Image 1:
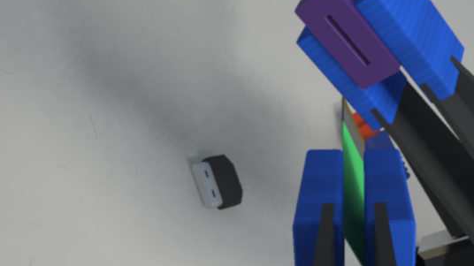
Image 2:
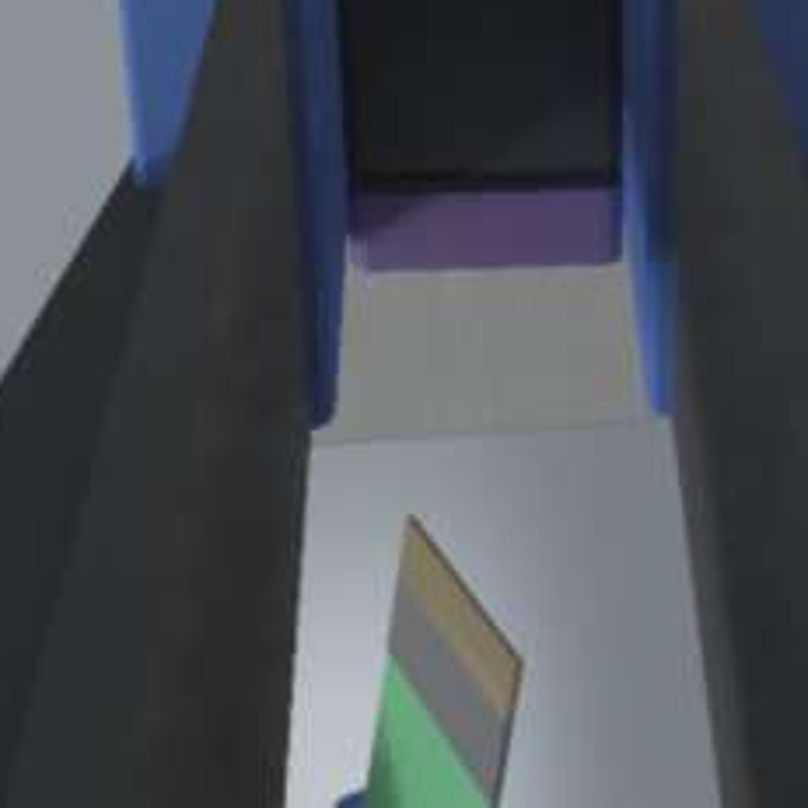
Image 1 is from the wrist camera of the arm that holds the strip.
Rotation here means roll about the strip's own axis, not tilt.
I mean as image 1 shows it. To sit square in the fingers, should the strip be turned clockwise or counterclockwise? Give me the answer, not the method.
Clockwise
